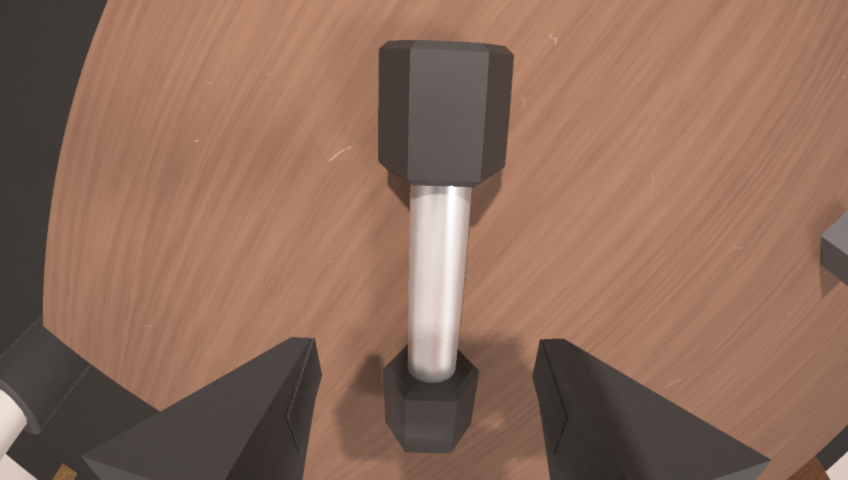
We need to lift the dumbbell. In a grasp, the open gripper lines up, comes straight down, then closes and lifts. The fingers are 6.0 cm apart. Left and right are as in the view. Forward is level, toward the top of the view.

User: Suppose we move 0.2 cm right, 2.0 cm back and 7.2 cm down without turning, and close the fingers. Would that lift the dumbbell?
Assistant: Yes.

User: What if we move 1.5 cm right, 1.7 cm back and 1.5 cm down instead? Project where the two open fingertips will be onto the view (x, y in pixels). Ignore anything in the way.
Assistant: (379, 367) and (561, 364)

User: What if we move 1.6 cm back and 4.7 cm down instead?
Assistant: (350, 306) and (504, 307)

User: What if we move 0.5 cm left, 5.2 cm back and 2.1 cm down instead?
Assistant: (338, 419) and (492, 421)

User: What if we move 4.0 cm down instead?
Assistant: (343, 280) and (512, 281)
